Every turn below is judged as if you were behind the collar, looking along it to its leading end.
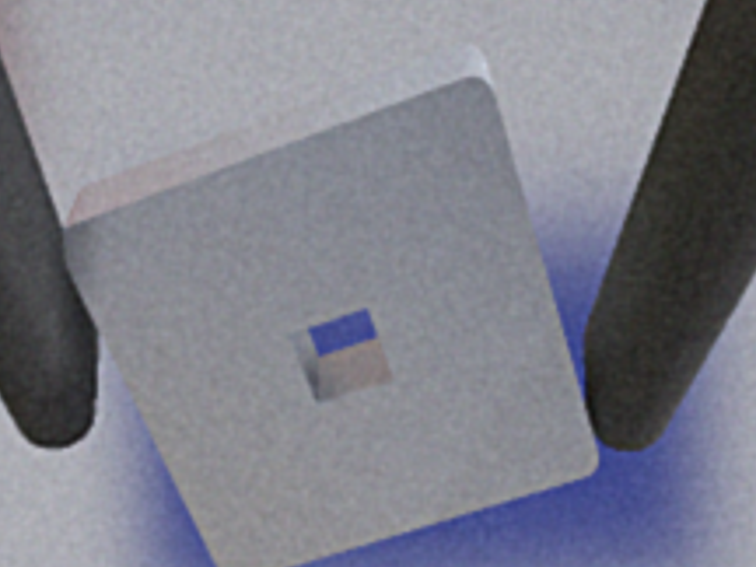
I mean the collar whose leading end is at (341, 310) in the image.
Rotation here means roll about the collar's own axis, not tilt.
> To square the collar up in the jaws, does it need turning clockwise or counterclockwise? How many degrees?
20.2° clockwise
